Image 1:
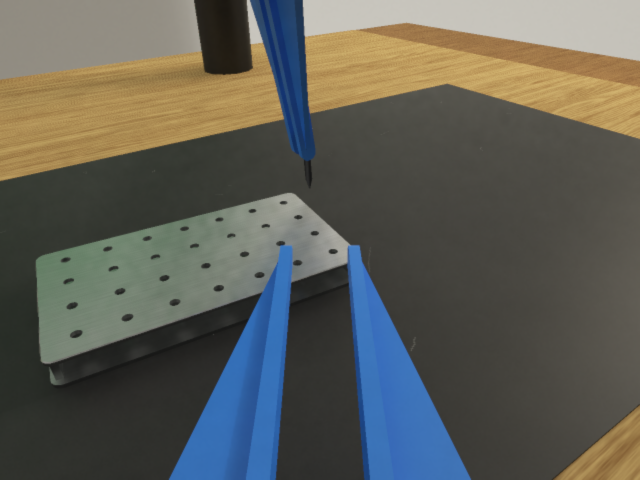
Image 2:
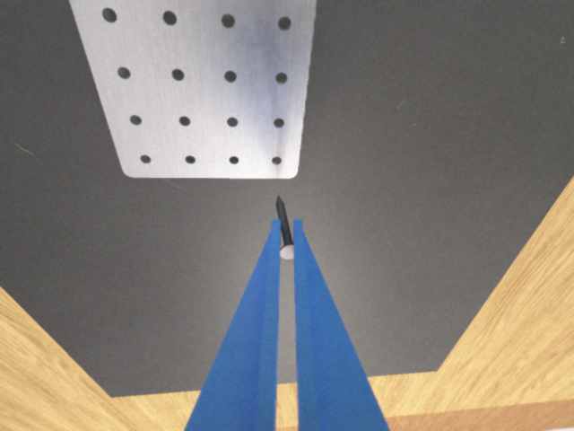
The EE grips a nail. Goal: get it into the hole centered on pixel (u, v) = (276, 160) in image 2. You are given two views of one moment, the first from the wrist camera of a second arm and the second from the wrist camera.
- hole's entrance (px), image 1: (283, 202)
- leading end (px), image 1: (309, 188)
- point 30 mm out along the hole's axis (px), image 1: (280, 155)
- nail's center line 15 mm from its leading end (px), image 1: (307, 165)
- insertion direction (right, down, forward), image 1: [0.02, 0.84, 0.54]
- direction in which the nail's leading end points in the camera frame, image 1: [0.07, 0.87, 0.48]
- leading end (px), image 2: (278, 195)
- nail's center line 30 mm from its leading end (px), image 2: (287, 240)
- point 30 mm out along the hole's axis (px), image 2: (280, 204)
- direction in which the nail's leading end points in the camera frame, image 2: [-0.16, -0.69, 0.70]
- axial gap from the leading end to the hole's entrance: 4.3 mm
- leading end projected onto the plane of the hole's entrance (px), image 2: (277, 190)
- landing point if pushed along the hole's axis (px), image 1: (309, 194)
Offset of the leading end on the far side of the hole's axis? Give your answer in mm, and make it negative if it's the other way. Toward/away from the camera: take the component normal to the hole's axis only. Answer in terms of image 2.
+18.5
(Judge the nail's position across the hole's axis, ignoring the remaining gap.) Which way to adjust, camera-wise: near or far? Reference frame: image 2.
Near.
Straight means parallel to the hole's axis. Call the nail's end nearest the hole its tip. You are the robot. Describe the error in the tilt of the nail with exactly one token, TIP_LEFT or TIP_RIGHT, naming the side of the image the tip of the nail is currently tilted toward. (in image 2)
TIP_LEFT
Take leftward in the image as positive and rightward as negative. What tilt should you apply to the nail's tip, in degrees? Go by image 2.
-5.0°
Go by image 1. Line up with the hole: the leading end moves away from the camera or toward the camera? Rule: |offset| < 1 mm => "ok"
toward
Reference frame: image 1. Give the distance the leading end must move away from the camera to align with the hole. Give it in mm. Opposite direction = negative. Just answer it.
-8.9
